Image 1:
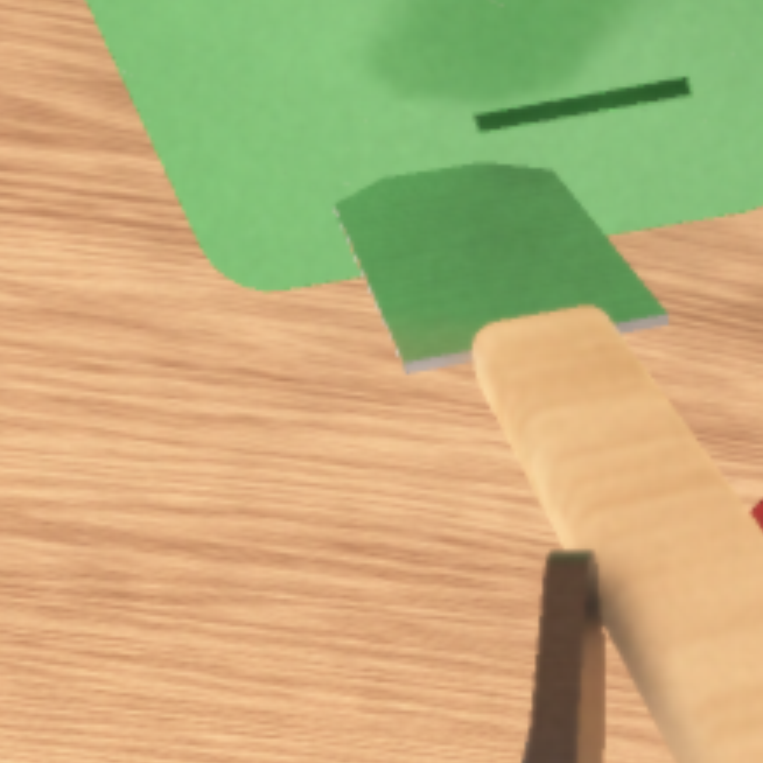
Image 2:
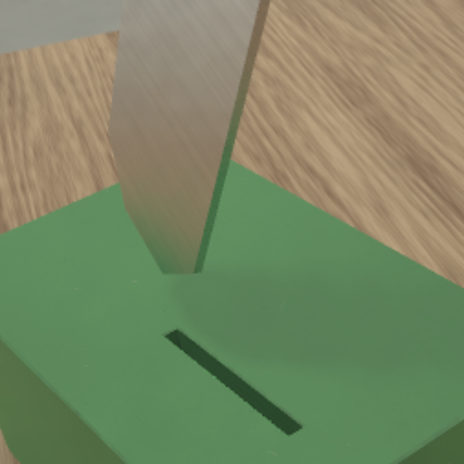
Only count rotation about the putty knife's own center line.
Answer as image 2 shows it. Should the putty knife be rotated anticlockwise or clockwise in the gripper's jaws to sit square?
Clockwise
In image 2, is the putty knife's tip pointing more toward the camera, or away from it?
Away
